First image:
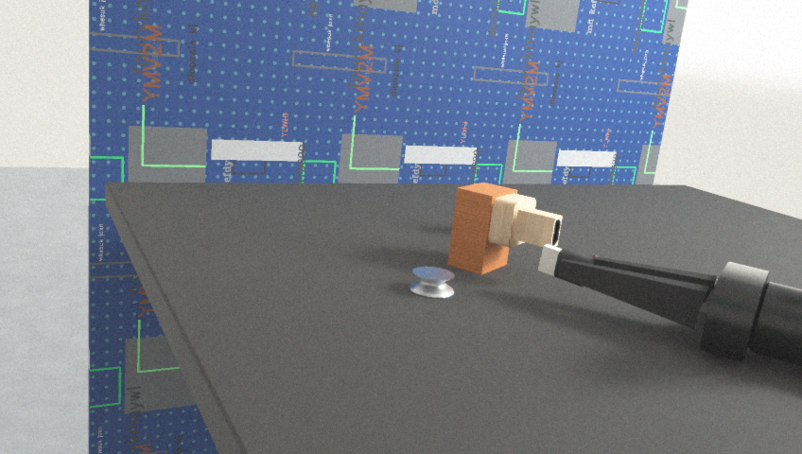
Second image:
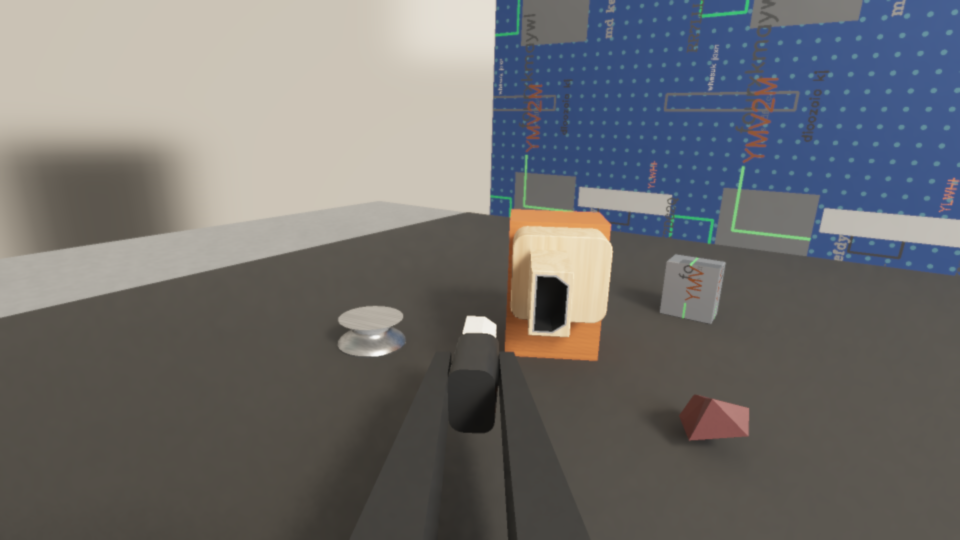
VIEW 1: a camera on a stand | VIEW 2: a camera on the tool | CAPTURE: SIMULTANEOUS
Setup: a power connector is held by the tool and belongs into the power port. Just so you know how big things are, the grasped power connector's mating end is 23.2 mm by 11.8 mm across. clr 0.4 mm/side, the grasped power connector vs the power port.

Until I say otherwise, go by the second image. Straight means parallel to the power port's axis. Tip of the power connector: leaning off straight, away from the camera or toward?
Toward
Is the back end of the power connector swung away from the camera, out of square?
Yes
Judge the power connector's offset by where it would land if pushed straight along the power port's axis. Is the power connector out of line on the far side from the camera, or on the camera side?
On the far side from the camera, 16 mm.
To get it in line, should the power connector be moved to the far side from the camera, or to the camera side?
To the camera side, 16 mm.
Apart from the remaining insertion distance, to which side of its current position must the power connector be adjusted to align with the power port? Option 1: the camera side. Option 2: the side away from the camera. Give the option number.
1
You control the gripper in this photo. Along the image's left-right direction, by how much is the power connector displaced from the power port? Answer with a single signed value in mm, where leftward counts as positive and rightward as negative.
+28 mm
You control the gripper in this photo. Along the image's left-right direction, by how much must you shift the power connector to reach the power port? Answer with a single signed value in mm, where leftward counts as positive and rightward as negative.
-28 mm
